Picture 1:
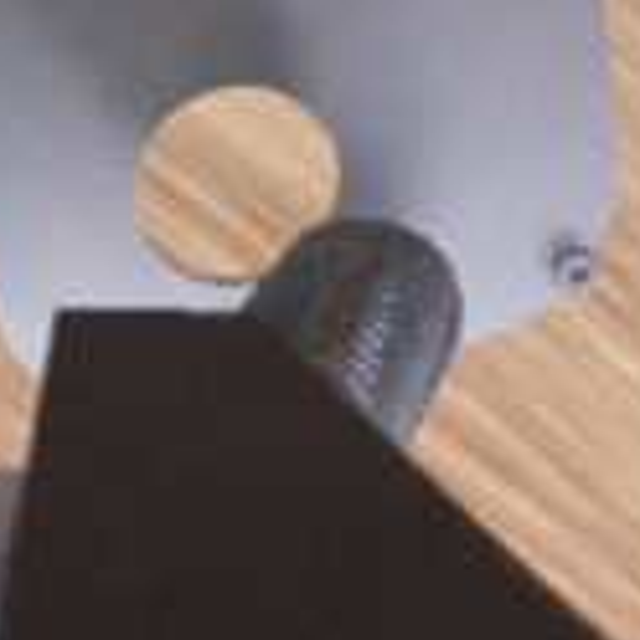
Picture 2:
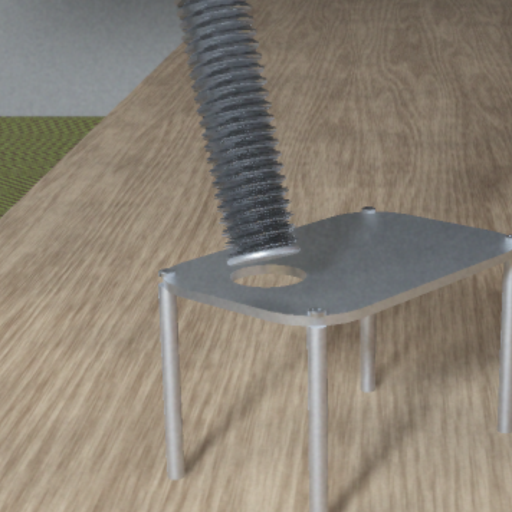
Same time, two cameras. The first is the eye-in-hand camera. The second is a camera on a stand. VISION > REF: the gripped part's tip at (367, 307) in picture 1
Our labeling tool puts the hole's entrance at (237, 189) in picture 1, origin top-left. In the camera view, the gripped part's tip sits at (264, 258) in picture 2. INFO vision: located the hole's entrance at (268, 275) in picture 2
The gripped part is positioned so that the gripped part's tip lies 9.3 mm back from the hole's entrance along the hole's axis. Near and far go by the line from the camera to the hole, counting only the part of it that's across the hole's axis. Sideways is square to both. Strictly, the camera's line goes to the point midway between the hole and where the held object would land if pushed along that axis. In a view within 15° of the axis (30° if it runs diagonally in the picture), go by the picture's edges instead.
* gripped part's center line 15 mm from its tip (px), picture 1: (333, 358)
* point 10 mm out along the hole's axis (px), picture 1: (248, 222)
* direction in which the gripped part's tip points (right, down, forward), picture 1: [0.39, -0.43, 0.82]
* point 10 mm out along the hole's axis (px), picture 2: (267, 240)
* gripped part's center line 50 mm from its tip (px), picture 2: (226, 69)
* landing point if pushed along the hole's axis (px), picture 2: (265, 292)
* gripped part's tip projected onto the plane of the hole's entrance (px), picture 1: (351, 274)

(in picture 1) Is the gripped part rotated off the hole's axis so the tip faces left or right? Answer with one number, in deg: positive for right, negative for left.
19

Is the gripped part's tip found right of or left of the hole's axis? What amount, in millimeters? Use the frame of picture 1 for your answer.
right, 7.3 mm

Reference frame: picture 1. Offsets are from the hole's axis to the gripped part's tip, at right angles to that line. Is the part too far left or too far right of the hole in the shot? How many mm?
Right, 7.3 mm

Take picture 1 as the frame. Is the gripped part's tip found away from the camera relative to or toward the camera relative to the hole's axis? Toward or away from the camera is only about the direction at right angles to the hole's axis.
away

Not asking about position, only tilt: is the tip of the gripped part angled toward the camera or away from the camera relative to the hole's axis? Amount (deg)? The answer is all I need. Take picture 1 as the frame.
away, 11°

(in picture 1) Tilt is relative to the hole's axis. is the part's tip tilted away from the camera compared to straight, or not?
yes
